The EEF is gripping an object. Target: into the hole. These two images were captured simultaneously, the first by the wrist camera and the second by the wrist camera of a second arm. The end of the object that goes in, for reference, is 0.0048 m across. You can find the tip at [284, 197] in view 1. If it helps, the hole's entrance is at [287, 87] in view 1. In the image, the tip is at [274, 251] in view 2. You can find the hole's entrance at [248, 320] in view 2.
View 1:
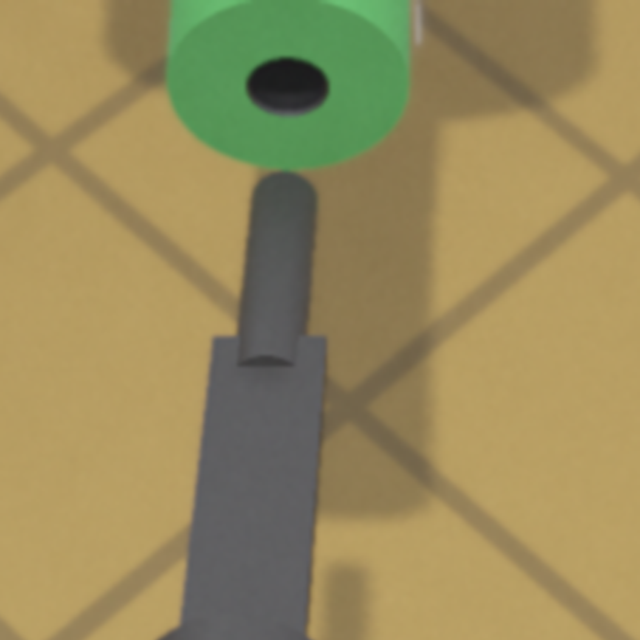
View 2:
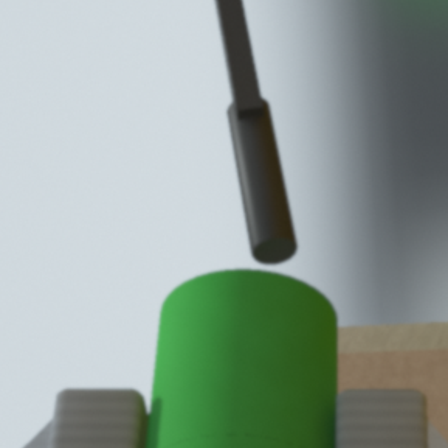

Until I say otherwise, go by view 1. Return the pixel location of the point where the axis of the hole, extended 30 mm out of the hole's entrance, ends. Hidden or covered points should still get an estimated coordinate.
[275, 439]
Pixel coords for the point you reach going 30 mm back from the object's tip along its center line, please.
[255, 507]
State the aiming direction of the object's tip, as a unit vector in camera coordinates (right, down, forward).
[0.07, -0.78, 0.63]
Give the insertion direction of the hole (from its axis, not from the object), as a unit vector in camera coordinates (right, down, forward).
[0.03, -0.88, 0.47]
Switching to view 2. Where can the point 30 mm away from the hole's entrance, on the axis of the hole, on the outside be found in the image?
[262, 89]
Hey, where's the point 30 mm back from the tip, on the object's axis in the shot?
[234, 36]
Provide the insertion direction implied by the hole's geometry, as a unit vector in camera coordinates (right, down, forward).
[-0.04, 0.76, -0.65]
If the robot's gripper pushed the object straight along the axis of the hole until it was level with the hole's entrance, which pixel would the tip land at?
[271, 320]
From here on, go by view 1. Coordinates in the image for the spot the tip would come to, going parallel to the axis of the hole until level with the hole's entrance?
[287, 109]
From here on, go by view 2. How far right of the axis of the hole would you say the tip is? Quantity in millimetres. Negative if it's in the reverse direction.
2.2
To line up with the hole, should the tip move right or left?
left
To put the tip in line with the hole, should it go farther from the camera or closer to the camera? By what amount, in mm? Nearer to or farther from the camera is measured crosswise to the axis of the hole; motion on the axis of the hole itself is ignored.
farther, 0.3 mm
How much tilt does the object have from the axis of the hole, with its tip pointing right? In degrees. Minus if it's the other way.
11
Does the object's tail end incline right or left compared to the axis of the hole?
left
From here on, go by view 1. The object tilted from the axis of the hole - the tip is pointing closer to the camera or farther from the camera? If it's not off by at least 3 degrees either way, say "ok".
farther
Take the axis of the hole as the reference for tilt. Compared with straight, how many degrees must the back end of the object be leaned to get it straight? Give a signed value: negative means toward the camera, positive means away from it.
+10°
